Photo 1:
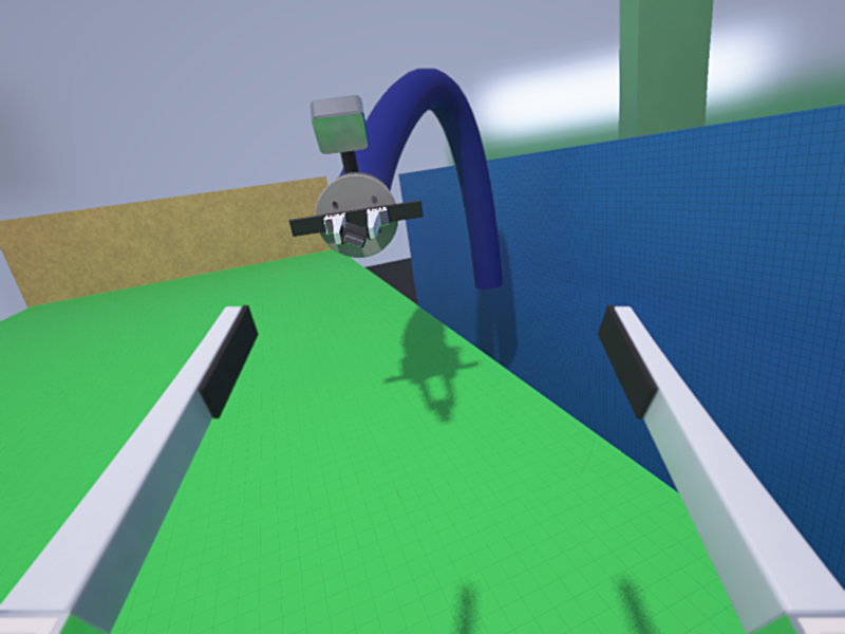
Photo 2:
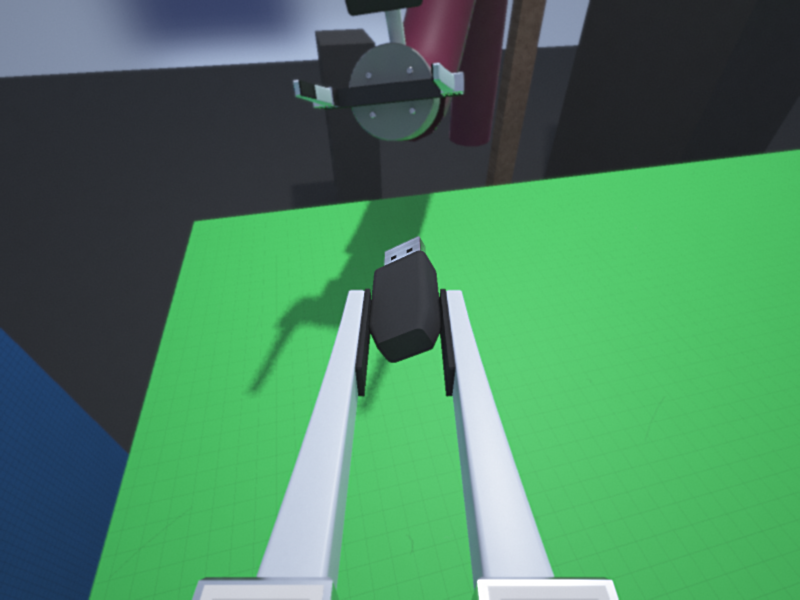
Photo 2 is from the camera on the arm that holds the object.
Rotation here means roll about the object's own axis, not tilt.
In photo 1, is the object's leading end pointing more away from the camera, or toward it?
Toward

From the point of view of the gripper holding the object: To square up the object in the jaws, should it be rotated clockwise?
Yes

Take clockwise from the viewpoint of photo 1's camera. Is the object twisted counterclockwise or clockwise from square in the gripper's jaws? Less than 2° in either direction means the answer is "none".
Clockwise
